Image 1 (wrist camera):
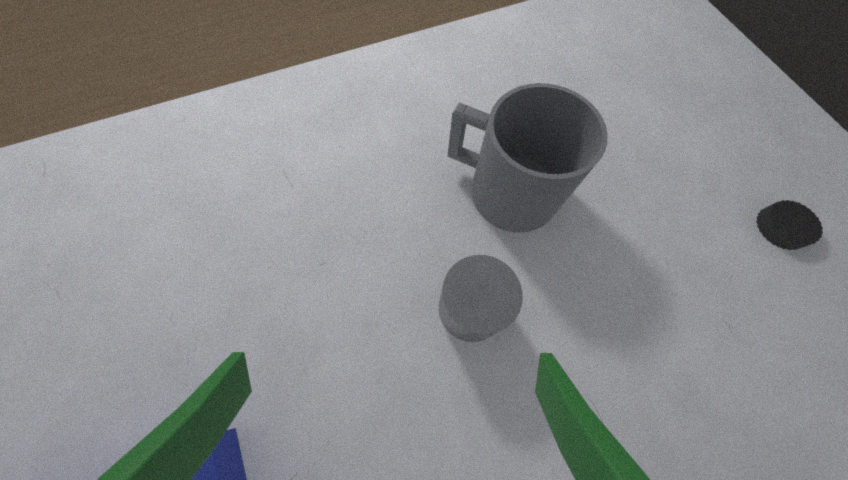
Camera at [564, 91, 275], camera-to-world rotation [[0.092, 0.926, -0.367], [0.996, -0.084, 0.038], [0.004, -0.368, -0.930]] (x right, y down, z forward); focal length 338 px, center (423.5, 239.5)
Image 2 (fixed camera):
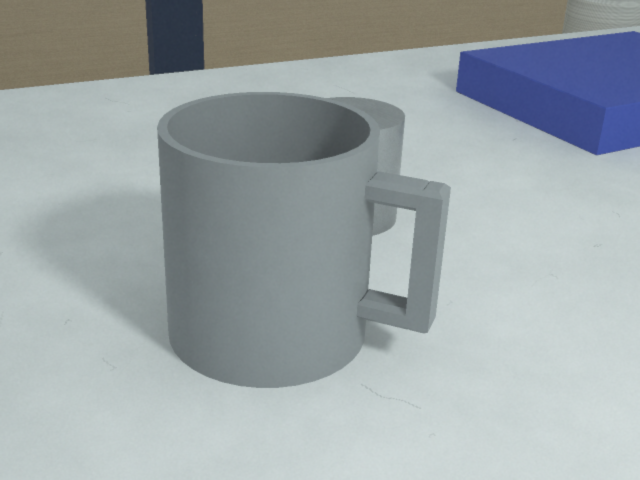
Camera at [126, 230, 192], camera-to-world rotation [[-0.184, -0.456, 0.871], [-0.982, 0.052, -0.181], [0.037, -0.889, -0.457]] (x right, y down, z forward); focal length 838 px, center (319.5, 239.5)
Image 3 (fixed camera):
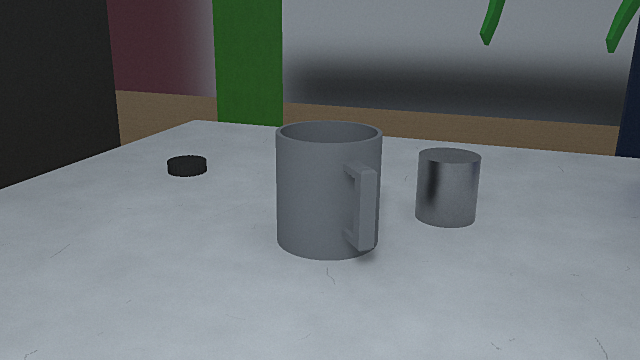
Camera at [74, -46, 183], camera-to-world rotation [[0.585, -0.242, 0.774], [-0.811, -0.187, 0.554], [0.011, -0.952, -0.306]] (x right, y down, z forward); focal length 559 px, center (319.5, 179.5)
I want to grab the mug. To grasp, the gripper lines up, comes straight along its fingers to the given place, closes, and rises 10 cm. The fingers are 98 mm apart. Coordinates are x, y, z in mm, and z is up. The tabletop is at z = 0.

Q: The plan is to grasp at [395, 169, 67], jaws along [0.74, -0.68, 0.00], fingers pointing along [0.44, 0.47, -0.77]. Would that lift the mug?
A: Yes
